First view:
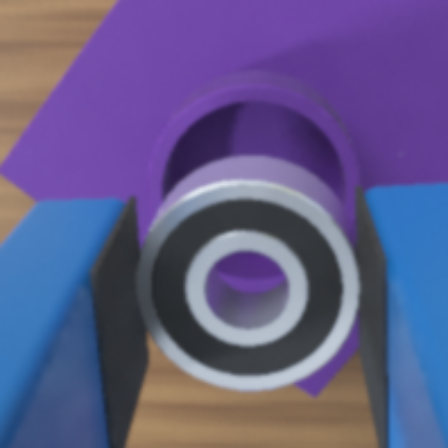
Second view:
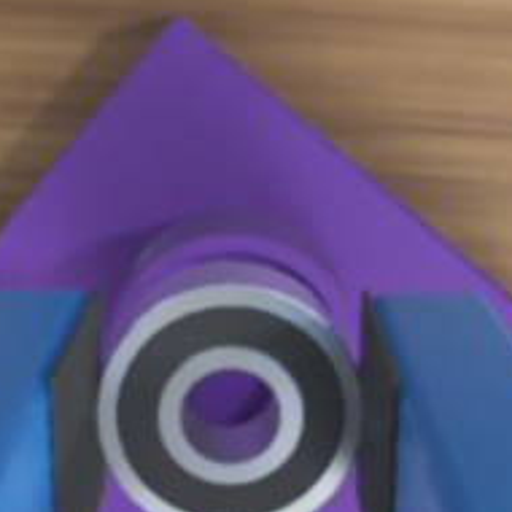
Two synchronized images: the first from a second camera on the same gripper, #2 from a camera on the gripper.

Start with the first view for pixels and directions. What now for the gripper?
Tilt the held bearing's tail end 2° right, pivoting on its leading end. Move the held bearing 3.5 mm toward the top of the picture. Then slide it straight in.

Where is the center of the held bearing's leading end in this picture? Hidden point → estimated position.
(252, 256)

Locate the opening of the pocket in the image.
(253, 192)

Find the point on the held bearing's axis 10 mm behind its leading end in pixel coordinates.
(248, 283)

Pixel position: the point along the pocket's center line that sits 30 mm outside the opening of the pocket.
(249, 250)

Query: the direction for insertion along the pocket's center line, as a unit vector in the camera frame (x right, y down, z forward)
[0.01, -0.16, 0.99]

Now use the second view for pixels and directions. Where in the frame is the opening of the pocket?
(232, 356)

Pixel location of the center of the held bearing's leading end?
(228, 382)

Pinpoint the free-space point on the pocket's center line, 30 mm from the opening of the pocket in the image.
(226, 439)

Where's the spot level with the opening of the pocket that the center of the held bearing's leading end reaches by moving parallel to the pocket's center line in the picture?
(231, 330)

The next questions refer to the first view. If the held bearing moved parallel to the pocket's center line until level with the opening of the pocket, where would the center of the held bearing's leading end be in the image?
(255, 214)
